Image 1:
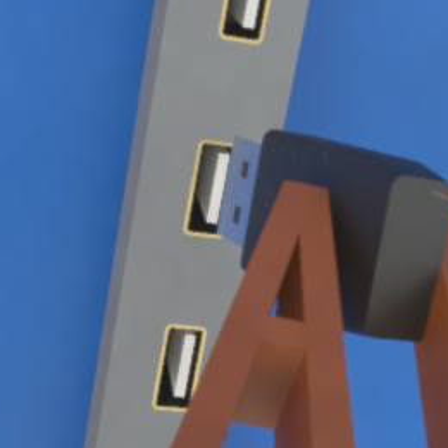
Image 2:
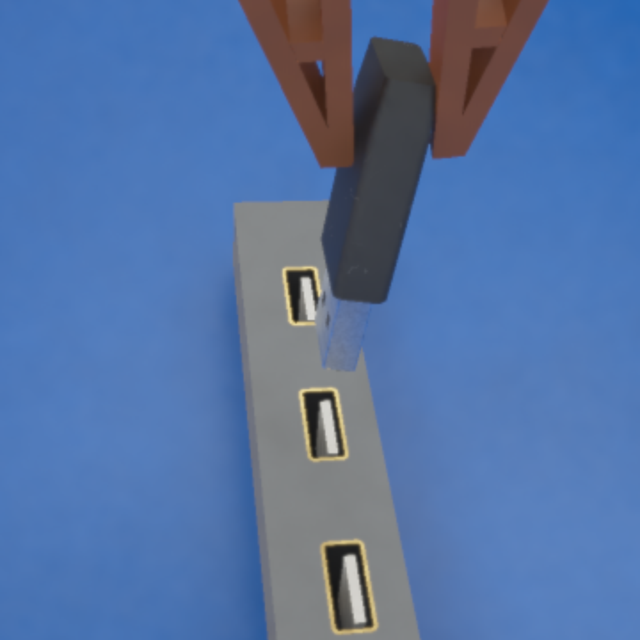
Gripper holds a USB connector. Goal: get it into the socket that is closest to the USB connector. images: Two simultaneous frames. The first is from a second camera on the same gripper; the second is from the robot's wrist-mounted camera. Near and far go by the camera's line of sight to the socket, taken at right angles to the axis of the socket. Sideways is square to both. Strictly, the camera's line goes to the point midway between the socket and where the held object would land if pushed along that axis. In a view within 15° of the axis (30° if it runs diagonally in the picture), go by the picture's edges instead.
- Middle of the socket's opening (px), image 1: [212, 189]
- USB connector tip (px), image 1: [242, 187]
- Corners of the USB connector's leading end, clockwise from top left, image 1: [233, 135], [268, 140], [250, 238], [215, 234]
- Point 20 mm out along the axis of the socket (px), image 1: [237, 246]
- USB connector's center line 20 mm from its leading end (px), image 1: [309, 216]
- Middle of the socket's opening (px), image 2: [323, 423]
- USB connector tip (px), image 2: [333, 345]
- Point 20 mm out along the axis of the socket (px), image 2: [333, 325]
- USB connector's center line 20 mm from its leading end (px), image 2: [364, 218]
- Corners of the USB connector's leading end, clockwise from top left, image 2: [313, 319], [344, 322], [355, 373], [322, 369]
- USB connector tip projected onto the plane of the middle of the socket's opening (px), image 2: [328, 399]
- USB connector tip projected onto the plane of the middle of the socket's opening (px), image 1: [227, 159]

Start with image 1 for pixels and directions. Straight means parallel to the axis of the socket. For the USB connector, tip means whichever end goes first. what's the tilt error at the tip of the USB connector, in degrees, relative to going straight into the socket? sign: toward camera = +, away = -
-4.0°

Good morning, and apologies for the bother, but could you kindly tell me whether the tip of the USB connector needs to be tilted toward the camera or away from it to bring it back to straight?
Toward

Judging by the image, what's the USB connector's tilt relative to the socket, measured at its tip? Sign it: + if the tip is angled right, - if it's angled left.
-13.4°

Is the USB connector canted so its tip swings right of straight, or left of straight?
Left

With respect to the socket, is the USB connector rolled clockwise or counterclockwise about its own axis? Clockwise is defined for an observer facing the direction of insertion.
Clockwise

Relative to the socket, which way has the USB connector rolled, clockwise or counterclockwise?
Clockwise

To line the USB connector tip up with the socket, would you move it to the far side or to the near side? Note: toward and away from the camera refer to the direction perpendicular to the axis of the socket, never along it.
Far side

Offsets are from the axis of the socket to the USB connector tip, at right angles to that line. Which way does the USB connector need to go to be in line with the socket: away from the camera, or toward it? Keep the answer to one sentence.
It needs to go away from the camera.

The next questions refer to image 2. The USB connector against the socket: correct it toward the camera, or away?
toward the camera

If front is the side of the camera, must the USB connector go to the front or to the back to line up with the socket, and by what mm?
To the front, 4.5 mm.
